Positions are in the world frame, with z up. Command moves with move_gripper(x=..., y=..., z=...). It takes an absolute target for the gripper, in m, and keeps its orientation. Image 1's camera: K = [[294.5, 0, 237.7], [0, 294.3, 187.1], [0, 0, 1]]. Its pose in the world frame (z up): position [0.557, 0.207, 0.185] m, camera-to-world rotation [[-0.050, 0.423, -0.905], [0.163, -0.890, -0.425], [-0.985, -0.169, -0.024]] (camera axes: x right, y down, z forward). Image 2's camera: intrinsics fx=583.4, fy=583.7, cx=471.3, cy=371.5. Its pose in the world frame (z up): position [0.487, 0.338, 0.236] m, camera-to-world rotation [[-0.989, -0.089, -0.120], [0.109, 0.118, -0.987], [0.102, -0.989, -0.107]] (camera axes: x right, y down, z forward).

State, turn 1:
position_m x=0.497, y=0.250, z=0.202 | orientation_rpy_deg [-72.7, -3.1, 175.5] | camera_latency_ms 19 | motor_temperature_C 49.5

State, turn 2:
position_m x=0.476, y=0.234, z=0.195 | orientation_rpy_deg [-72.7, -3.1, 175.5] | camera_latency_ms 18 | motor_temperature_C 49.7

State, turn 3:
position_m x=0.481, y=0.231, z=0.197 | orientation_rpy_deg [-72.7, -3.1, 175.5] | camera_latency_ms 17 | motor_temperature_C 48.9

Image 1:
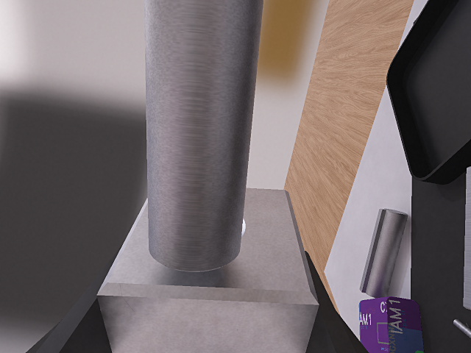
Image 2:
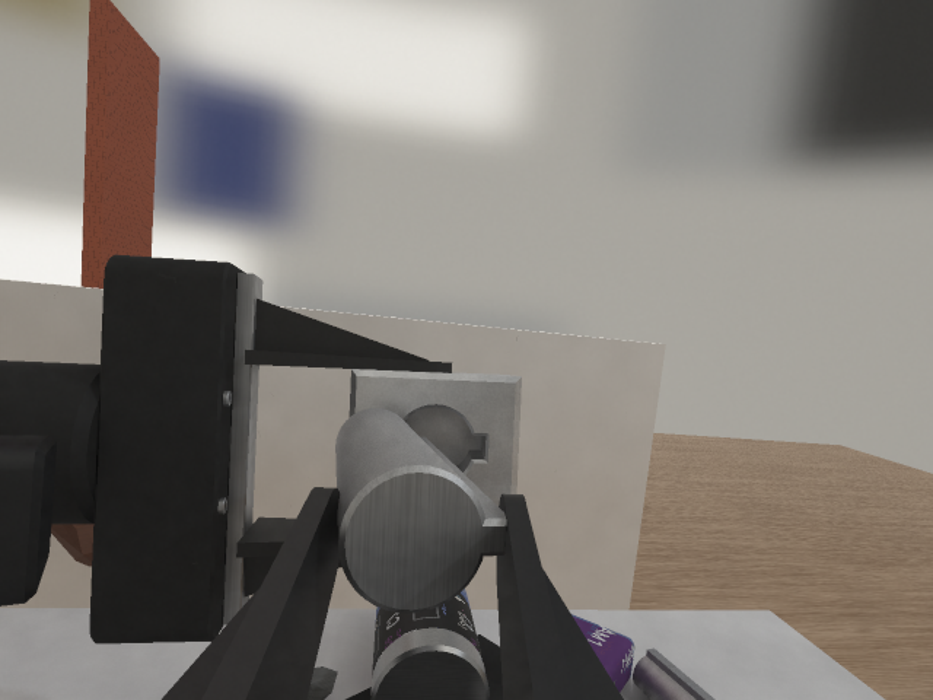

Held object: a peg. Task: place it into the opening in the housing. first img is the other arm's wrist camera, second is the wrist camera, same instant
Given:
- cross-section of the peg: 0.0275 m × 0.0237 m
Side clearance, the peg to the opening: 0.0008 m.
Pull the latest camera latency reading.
17 ms
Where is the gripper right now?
x=0.481, y=0.231, z=0.197
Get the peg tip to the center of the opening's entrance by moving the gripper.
move_gripper(x=0.462, y=0.226, z=0.197)
